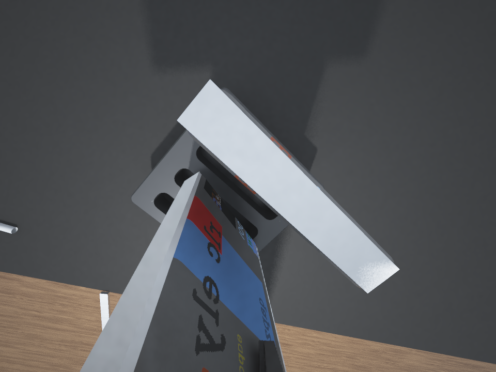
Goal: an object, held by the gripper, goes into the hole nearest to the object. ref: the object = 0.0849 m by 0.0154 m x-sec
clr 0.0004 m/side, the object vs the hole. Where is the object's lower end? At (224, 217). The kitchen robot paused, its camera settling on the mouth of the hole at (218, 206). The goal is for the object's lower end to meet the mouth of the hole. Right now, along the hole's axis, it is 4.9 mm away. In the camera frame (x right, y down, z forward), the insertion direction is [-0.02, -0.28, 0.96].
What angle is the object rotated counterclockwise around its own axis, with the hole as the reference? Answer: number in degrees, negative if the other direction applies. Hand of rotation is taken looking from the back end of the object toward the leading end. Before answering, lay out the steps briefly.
Across its leading end, its midline runs from (217, 221) to (231, 212)
Matched to the hole, that would run from (218, 222) to (229, 211)
So it's rolled about 14° clockwise
So: -14
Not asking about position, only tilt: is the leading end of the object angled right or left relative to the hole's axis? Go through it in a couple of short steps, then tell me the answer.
Leading end at (224, 217)
50 mm back along its center line: (224, 258)
If it were straight, that would be at (217, 252)
The difference has a component of 7.6 px right
At about 1.7 px/mm, that's 7.6 / 1.7 = 4.5 mm
Its back end leans asin(4.5 / 50) = 5° that way, so its leading end points left
So: left
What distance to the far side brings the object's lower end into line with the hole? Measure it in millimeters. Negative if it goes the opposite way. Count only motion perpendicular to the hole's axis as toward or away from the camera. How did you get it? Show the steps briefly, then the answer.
Leading end at (224, 217), hole at (218, 206)
Gap along the axis ≈ 4.9 mm
Pushed straight in, it lands at (224, 214)
Its miss has a component of 6.6 px to the far side
Scale that way ≈ 1.1 px/mm
Offset = 6.6 / 1.1 = 6.0 mm
So: -6.0
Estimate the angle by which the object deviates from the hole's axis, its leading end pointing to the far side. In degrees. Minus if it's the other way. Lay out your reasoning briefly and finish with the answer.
Leading end at (224, 217)
50 mm back along its center line: (224, 258)
If it were straight, that would be at (217, 252)
The difference has a component of 5.2 px to the far side
At about 1.48 px/mm, that's 5.2 / 1.48 = 3.5 mm
Its back end leans asin(3.5 / 50) = 4° that way, so its leading end points to the near side
So: -4
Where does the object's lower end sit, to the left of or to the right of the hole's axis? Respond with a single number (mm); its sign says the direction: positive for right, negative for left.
6.7
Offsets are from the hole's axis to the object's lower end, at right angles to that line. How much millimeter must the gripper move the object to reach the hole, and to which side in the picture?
6.7 mm to the left
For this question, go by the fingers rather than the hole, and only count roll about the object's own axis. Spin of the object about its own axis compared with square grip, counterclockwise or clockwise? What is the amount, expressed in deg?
31° counterclockwise
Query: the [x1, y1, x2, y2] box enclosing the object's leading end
[188, 175, 254, 251]
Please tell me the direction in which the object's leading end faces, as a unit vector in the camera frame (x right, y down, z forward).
[-0.09, -0.37, 0.93]
